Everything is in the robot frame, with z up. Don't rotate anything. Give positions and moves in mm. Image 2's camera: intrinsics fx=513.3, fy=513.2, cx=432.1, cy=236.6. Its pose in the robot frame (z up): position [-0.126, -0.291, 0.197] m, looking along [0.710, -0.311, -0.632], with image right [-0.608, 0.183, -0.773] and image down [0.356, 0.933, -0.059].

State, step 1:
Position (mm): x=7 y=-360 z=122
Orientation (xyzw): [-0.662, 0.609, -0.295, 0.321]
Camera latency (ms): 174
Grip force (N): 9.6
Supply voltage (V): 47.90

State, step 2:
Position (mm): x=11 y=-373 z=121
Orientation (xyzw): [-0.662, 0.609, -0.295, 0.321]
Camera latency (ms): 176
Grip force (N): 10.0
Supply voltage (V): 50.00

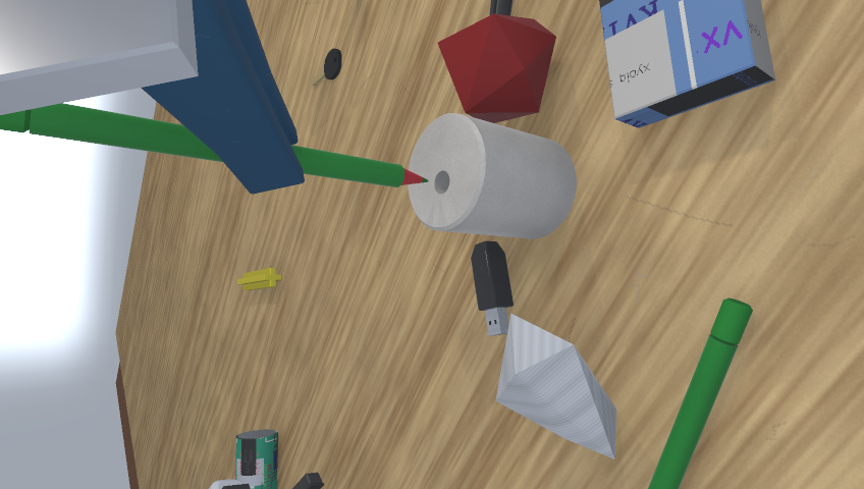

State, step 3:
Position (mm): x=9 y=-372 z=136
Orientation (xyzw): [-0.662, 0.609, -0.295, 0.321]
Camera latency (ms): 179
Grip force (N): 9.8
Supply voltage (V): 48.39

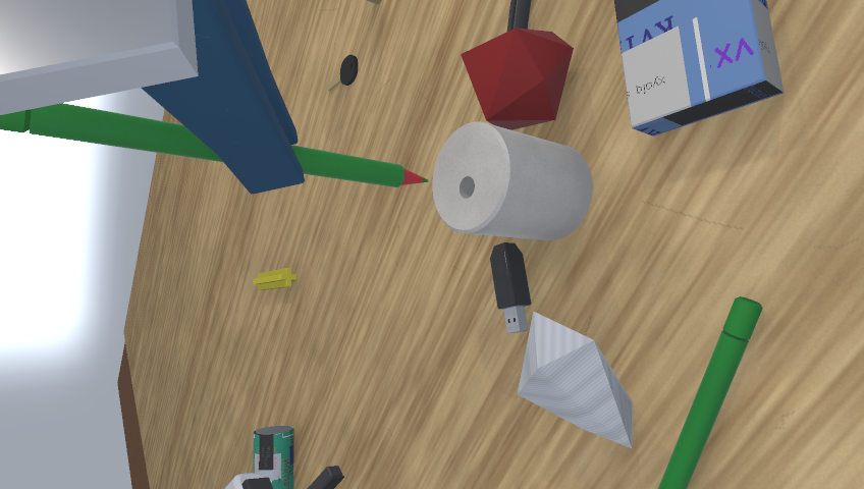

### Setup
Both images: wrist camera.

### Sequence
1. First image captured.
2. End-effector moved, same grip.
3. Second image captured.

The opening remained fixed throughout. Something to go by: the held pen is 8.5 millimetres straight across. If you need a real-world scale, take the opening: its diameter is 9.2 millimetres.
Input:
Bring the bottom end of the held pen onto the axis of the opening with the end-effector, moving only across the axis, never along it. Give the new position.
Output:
x=9 y=-372 z=136
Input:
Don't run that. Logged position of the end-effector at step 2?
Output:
x=11 y=-373 z=121
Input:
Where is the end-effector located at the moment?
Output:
x=9 y=-372 z=136
